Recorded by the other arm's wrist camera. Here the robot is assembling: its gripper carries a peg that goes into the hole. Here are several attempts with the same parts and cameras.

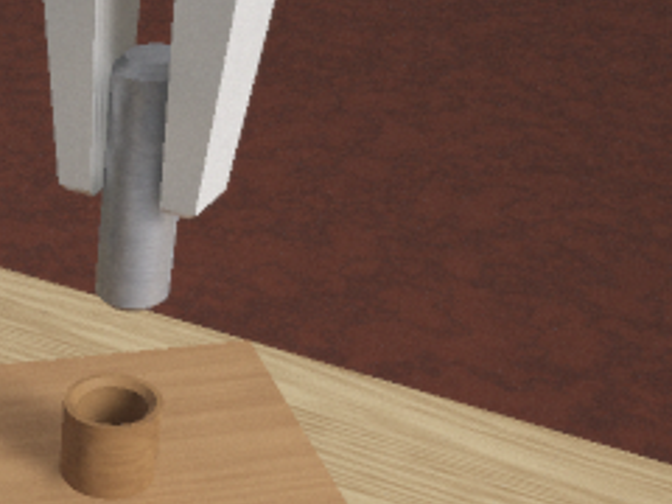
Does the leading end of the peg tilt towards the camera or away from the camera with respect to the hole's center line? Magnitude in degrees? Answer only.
0 degrees
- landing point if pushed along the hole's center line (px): (122, 389)

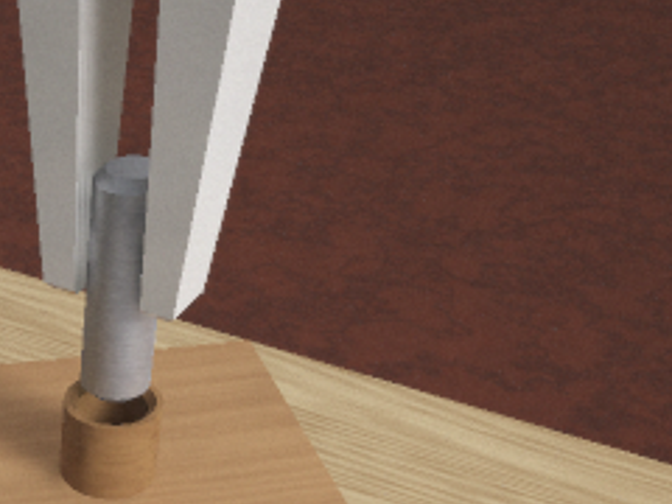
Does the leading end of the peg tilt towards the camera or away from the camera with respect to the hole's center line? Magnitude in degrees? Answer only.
0 degrees
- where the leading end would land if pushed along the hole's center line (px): (113, 400)

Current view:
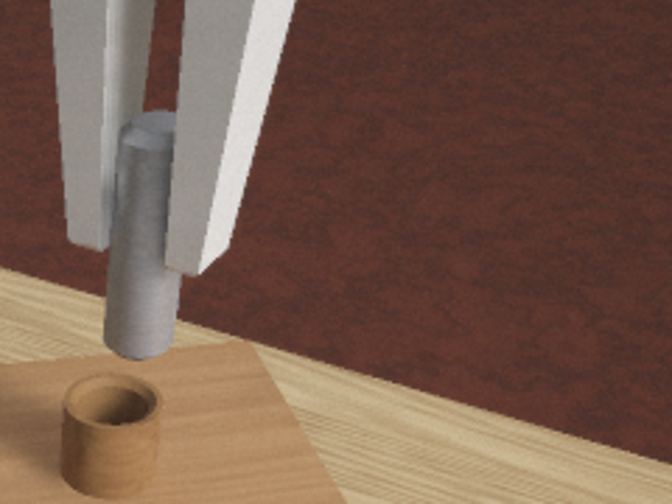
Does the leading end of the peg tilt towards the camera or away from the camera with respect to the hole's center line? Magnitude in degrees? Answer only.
0 degrees
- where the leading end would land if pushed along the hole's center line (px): (133, 381)

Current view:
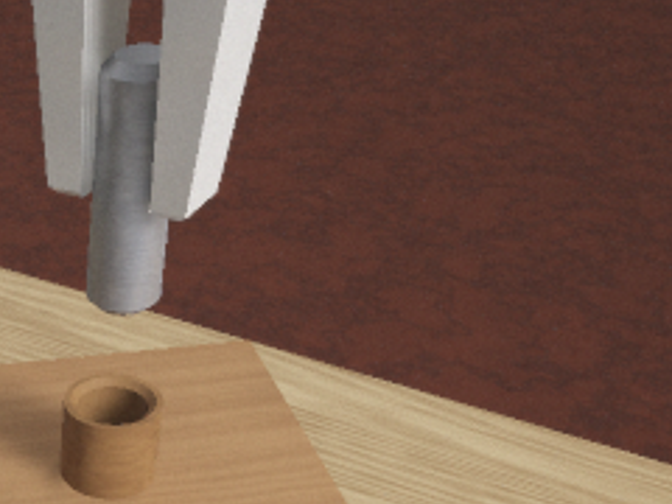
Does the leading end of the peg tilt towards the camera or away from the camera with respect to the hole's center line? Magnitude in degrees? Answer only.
0 degrees
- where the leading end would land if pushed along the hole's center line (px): (113, 400)

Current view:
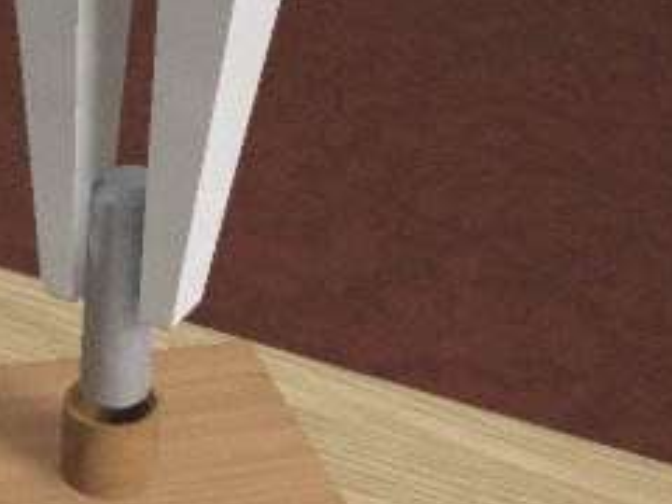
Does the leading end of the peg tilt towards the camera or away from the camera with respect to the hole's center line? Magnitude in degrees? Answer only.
0 degrees
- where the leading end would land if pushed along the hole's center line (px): (112, 400)

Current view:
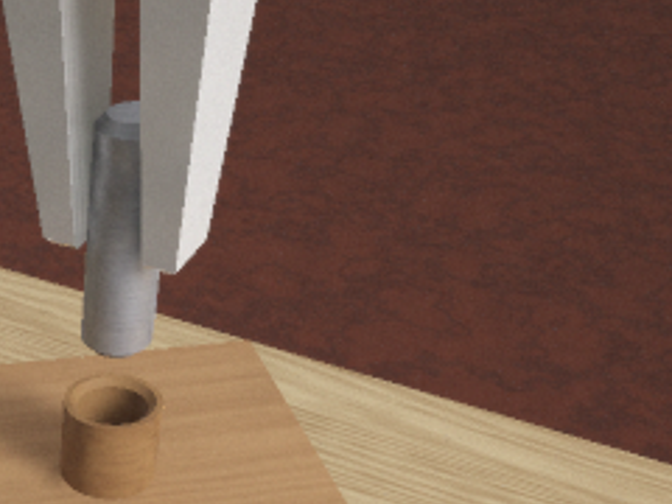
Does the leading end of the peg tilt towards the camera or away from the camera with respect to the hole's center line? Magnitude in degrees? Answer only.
0 degrees
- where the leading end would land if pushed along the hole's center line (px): (111, 395)

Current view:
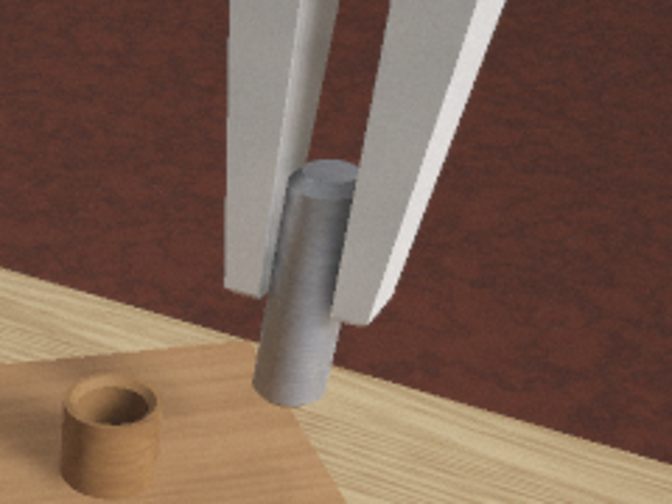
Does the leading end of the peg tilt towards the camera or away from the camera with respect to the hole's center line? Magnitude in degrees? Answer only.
0 degrees
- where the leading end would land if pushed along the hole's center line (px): (286, 394)

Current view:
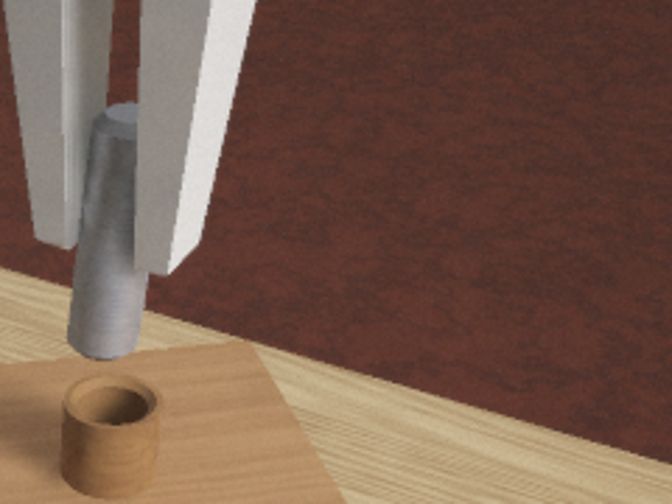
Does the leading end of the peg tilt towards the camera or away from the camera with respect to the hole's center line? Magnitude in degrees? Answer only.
towards, 2 degrees
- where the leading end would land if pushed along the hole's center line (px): (96, 398)
